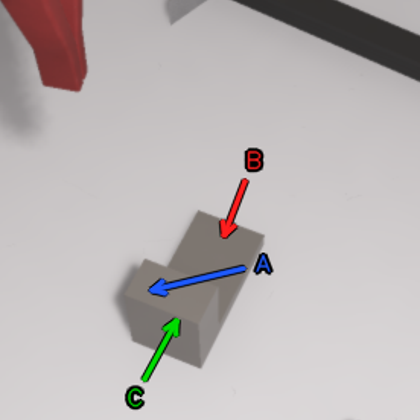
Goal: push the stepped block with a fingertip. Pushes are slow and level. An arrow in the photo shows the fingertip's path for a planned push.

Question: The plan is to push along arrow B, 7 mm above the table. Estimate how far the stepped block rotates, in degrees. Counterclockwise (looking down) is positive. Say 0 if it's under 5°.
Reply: 0
